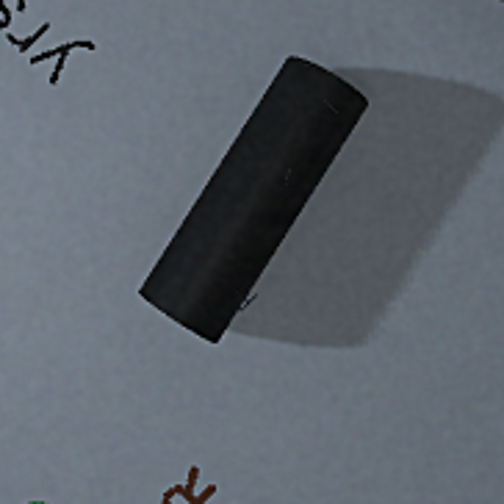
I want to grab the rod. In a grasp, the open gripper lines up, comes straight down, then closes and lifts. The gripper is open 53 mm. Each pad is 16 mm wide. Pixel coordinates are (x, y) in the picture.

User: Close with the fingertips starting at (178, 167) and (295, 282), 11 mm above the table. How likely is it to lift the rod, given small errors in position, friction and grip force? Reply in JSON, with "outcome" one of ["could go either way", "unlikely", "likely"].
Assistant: {"outcome": "likely"}
